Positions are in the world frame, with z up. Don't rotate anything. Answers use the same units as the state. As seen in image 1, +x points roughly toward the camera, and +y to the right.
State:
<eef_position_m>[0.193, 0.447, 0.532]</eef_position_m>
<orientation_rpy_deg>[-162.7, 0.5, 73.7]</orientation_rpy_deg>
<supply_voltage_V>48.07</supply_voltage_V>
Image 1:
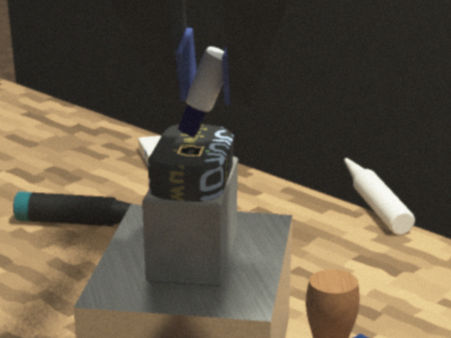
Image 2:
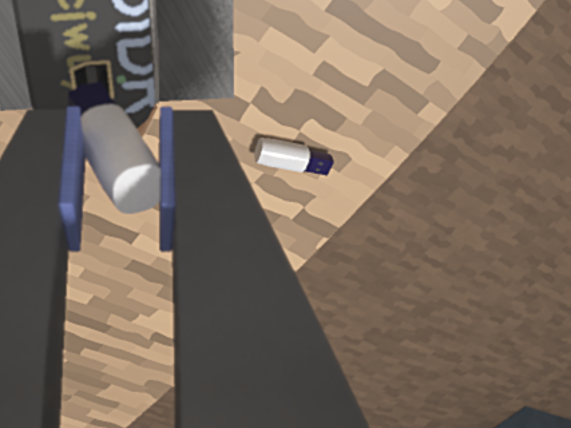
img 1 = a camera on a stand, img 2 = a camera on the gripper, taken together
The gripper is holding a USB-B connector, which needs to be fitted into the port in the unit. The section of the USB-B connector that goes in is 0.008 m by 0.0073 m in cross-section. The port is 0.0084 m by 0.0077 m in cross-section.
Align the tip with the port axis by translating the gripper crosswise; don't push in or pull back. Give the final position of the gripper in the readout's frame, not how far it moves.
[0.193, 0.448, 0.532]

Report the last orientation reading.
[-162.7, 0.5, 73.7]
